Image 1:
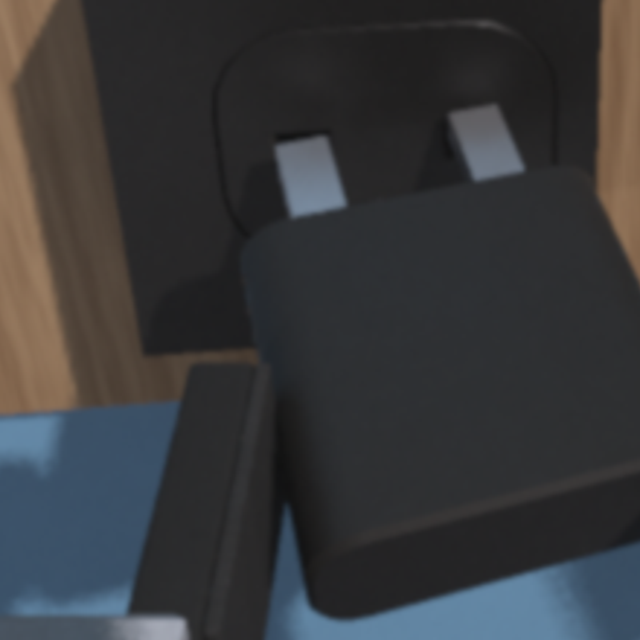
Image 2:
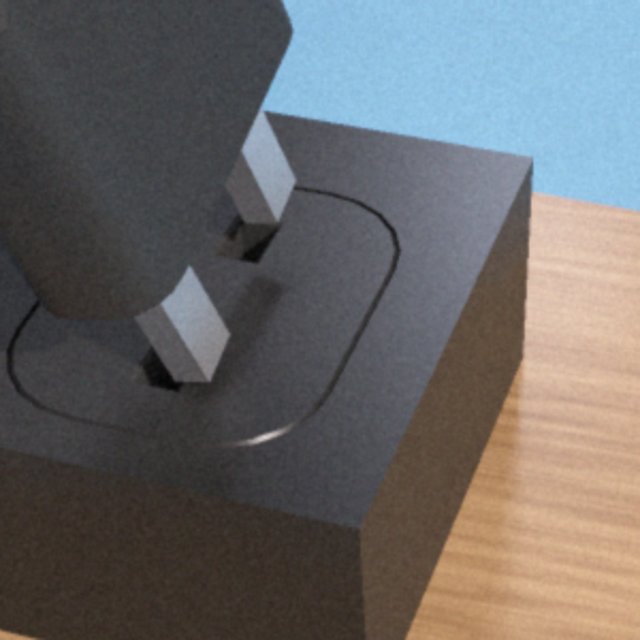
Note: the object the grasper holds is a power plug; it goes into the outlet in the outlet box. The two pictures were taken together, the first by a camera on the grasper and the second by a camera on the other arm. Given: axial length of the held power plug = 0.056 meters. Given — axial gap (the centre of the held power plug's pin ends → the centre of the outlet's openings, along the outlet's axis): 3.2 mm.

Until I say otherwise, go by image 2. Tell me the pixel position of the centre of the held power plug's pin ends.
[239, 280]

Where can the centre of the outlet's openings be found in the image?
[209, 298]

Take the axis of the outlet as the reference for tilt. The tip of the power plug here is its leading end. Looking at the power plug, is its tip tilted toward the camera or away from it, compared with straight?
away

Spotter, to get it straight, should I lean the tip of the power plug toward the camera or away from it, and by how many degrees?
Toward the camera, 4°

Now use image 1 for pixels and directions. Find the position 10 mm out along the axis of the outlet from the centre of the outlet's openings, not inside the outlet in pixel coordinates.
[390, 188]

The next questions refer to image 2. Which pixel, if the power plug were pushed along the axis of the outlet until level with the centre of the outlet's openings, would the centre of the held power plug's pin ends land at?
[242, 304]

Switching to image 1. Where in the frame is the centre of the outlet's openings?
[388, 144]

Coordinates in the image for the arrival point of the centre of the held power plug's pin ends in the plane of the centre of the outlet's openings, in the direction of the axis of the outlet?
[386, 120]

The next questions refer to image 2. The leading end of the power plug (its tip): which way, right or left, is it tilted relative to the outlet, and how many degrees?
Right, 17°

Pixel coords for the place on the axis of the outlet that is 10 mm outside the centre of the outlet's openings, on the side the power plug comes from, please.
[199, 220]

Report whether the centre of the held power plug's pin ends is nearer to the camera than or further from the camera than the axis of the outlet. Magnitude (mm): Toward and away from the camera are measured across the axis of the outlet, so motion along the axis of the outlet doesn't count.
1.7 mm nearer

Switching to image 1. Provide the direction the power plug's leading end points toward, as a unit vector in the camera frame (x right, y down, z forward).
[-0.29, -0.63, 0.72]

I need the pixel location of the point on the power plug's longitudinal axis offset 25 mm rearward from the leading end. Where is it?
[438, 285]

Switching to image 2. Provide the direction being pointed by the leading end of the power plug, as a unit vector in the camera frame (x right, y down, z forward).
[0.29, 0.53, 0.80]

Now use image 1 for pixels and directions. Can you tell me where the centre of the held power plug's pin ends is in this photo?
[387, 133]

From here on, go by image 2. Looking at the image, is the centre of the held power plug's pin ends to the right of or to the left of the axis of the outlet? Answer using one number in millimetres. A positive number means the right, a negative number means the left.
+3.4

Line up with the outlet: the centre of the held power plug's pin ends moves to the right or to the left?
left
